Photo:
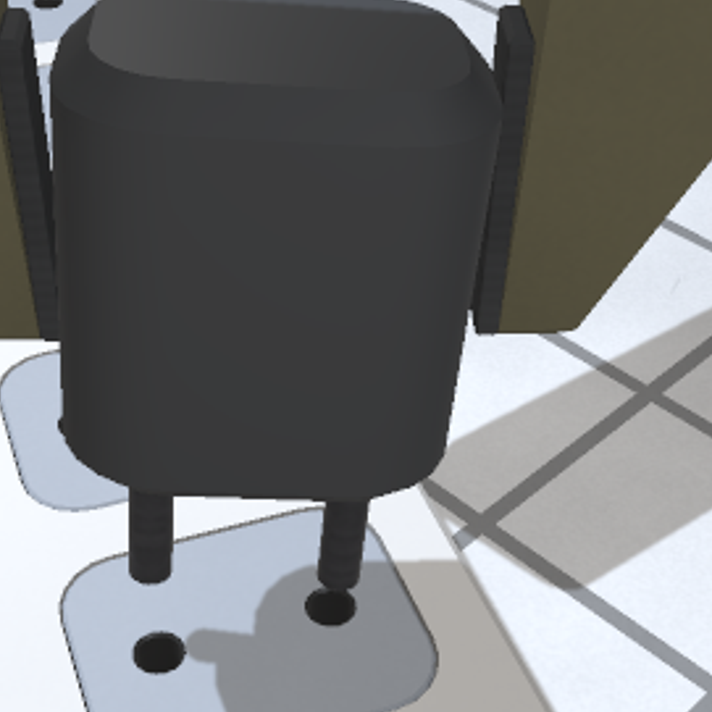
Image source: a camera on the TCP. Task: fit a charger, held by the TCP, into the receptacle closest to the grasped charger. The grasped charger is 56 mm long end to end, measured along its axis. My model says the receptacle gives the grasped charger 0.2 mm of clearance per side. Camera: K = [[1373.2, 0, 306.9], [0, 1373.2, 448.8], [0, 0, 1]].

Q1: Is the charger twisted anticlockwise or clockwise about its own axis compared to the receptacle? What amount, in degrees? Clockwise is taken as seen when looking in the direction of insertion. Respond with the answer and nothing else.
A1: Clockwise, 17.8°

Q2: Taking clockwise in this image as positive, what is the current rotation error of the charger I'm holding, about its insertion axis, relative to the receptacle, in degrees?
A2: +17.8°

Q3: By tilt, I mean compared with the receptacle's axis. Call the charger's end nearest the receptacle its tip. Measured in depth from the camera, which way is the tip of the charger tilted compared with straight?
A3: Toward the camera

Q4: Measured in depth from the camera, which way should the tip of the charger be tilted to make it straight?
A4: Away from the camera

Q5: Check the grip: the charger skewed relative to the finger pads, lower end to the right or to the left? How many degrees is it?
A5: Left, 4.2°

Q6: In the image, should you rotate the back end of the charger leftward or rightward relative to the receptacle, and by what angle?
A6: Leftward, 4.1°

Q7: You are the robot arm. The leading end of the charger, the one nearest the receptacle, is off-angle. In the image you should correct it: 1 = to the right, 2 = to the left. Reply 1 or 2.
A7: 1

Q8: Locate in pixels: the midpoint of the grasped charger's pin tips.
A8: [244, 576]

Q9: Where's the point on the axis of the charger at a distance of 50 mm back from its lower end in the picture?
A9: [275, 112]

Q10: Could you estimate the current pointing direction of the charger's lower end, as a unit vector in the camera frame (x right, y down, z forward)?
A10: [-0.08, 0.79, 0.60]

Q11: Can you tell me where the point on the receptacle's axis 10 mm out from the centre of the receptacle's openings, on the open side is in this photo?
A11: [244, 566]

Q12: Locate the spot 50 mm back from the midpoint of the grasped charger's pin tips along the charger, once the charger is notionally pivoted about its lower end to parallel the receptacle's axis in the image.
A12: [231, 147]

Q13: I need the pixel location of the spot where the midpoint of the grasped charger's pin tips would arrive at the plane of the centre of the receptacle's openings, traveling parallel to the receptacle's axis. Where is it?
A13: [246, 628]

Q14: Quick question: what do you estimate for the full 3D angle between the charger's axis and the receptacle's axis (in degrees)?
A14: 7.9°
